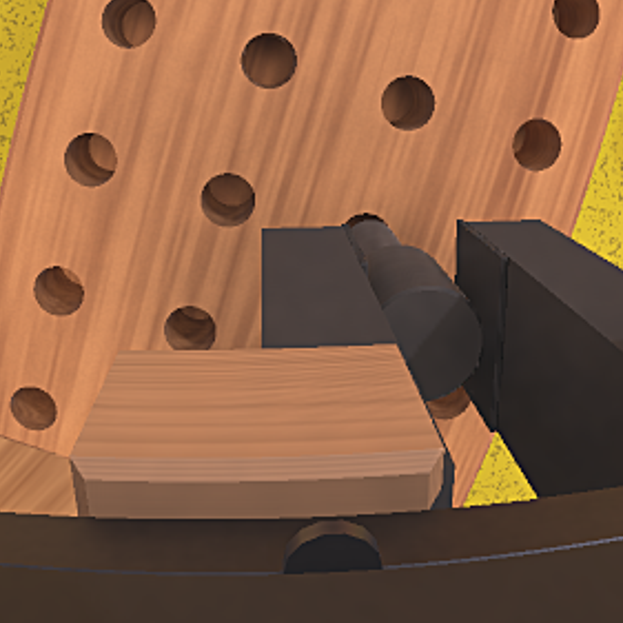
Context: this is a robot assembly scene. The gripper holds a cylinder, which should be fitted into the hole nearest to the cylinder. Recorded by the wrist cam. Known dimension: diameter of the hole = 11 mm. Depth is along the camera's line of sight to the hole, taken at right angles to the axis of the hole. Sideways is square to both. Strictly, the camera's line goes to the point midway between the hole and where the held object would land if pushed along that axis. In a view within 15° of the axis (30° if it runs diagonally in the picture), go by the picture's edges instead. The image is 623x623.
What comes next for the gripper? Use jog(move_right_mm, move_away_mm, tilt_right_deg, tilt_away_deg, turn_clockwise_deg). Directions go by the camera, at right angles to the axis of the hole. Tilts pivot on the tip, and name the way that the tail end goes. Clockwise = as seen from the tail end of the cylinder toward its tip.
jog(-0.1, 0.2, 0, 0, 0)
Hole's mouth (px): [365, 239]
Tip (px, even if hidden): [368, 245]
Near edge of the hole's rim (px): [352, 216]
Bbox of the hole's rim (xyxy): [338, 213, 391, 265]
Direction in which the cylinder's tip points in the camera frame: [-0.02, -0.15, 0.99]
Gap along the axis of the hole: 5.3 mm
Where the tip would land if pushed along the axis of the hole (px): [365, 238]
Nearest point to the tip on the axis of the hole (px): [368, 246]
